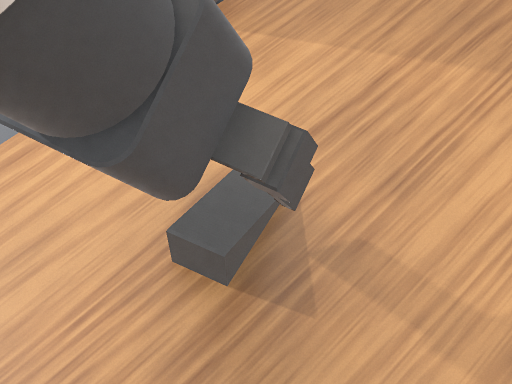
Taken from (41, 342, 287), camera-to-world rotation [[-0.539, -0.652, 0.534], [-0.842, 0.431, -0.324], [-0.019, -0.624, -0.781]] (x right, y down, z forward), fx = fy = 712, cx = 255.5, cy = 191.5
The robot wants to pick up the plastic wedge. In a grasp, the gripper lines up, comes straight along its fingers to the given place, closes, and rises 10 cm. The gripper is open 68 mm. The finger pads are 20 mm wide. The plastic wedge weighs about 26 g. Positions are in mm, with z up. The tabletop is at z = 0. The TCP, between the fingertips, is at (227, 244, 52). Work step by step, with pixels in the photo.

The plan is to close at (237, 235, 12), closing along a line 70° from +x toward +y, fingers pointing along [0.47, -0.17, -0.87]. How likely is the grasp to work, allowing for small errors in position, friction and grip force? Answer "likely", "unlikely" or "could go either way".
Open fingertips: (168, 201) and (301, 175)
Their height above the table: 12 mm
Way in: clear.
The fingers overlap it by 15 mm from their tips.
They meet a corner or a slope.
That's too steep for friction to hold.
Answer: unlikely
